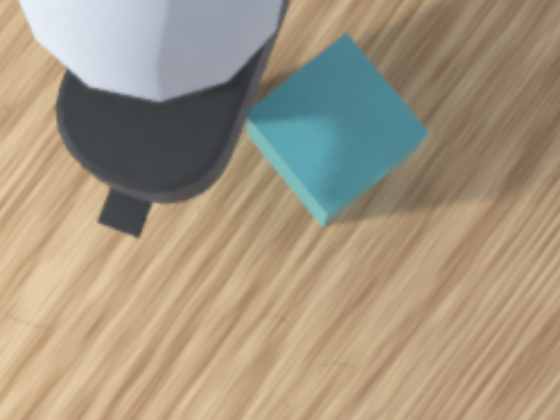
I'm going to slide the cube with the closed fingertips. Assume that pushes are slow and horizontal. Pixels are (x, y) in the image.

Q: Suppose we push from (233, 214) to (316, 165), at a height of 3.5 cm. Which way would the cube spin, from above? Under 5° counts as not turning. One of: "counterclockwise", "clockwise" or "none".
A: counterclockwise
